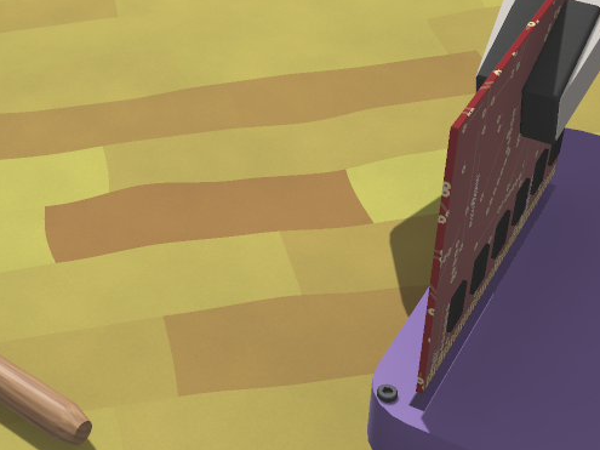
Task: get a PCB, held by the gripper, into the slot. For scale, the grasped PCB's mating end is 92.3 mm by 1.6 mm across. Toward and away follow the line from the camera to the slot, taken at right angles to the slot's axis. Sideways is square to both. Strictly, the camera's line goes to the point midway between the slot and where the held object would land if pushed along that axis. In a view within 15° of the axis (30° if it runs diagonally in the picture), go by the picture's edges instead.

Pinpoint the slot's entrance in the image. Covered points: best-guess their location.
(491, 283)
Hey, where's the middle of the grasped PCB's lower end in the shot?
(492, 270)
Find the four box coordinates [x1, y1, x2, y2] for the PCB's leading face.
[419, 175, 552, 387]
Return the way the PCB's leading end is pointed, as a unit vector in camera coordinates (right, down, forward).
[0.08, 0.78, 0.62]
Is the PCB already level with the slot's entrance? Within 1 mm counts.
no
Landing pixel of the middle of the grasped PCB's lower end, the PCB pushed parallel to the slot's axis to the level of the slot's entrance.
(490, 285)
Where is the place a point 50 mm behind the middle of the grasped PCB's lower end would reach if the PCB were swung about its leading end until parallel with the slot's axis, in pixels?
(525, 98)
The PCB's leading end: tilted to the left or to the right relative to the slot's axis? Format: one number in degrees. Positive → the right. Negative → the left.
0
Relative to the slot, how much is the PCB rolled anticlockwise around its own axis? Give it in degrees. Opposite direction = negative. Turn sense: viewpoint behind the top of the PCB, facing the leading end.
0
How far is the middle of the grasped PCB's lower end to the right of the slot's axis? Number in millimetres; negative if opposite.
-0.2
